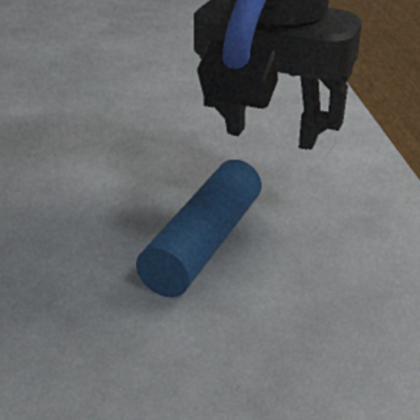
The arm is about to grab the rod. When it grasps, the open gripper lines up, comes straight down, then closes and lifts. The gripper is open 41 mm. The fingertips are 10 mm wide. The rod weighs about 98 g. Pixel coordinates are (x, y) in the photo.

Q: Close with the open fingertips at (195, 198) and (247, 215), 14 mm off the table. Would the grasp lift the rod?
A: Yes.
